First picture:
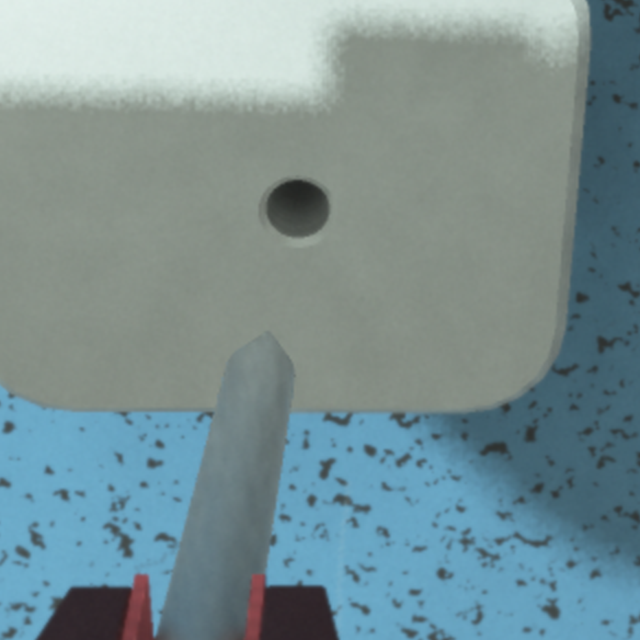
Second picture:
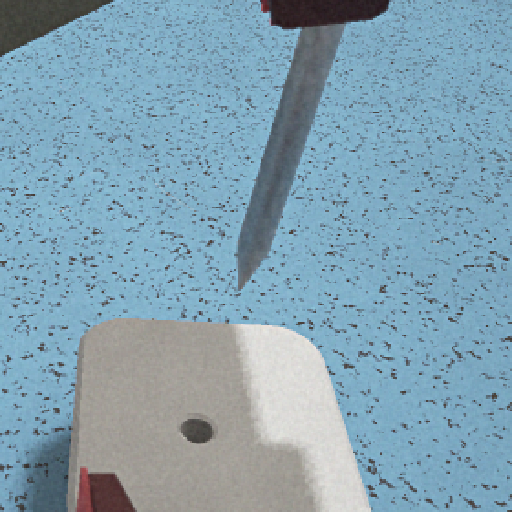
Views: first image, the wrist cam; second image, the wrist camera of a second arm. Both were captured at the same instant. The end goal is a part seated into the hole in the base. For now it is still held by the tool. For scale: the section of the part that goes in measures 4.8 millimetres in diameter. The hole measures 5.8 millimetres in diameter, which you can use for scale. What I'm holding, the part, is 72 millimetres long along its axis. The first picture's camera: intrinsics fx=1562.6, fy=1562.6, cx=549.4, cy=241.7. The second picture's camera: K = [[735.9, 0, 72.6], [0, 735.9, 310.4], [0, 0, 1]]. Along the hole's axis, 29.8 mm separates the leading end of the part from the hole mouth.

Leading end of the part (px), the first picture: (268, 335)
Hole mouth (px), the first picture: (297, 211)
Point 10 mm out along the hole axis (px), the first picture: (294, 257)
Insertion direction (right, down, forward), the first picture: [-0.12, -0.41, 0.91]
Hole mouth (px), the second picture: (197, 427)
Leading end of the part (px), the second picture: (240, 288)
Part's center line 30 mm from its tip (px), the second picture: (300, 96)
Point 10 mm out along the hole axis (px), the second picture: (205, 387)
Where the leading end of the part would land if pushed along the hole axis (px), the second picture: (212, 423)
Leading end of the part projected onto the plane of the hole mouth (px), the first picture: (282, 184)
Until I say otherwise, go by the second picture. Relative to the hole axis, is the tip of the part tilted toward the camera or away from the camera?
Toward
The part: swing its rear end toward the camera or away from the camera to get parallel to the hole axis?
Toward
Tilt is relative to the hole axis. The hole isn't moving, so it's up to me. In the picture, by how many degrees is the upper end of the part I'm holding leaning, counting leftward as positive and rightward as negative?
-5°
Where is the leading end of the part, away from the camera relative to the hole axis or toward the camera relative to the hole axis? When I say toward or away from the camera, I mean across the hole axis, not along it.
Away
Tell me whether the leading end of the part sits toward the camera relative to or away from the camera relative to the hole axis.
Away
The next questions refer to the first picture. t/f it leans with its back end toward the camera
true
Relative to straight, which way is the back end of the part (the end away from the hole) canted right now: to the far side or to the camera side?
Camera side
